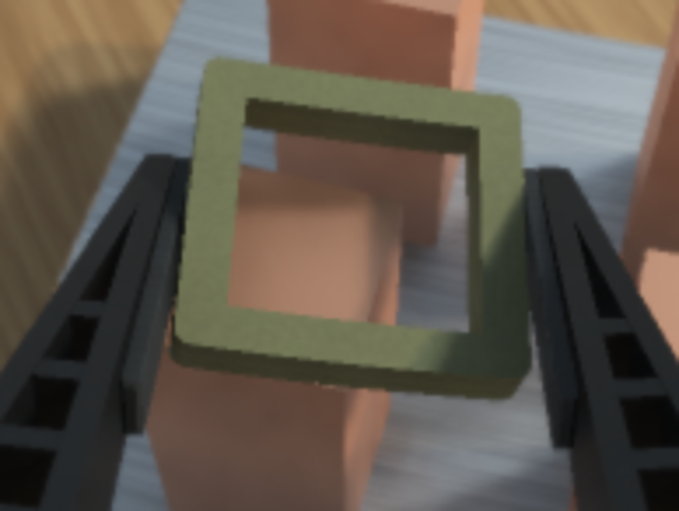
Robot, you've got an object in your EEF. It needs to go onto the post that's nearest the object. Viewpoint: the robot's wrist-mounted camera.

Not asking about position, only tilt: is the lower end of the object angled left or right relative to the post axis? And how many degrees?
left, 11 deg

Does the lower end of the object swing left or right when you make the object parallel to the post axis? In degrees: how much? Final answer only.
right, 11 deg

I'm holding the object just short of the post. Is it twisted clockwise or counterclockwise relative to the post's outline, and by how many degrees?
Counterclockwise, 13 degrees.

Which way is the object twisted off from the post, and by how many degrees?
Counterclockwise, 13°

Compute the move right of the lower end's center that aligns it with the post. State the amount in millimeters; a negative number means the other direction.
-8.0

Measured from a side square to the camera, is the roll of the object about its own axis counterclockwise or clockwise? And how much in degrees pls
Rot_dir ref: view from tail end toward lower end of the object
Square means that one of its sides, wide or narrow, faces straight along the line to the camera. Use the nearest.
counterclockwise, 16 deg
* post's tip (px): (265, 267)
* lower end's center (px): (349, 240)
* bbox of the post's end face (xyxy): [119, 151, 403, 391]
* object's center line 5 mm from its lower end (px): (359, 214)
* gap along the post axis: 5.6 mm
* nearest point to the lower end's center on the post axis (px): (262, 239)
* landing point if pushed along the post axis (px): (349, 268)
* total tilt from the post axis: 11 deg
